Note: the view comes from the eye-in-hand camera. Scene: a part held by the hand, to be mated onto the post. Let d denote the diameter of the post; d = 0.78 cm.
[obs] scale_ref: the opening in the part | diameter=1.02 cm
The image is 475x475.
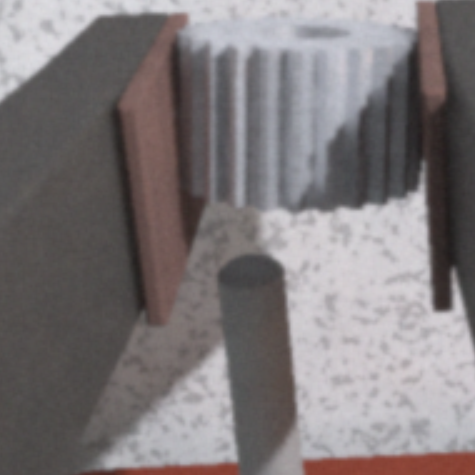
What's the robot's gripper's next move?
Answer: Tilt the part's tail end 5.7 degrees left and 8.8 degrees toward the camera, pivoting on its leading end. Move the part 6 mm left and 5 mm away from the camera. Then slide it straight on.
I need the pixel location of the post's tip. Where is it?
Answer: [250, 265]
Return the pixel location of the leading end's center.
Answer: [301, 179]
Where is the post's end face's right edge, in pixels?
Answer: [276, 263]
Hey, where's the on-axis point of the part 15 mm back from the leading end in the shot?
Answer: [303, 42]
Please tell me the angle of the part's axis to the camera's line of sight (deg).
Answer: 75.3 degrees
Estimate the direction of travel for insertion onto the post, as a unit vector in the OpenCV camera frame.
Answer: [0.05, 0.94, 0.34]
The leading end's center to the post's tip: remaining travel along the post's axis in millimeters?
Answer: 12 mm
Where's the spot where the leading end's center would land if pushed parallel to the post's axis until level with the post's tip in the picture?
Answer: [309, 279]
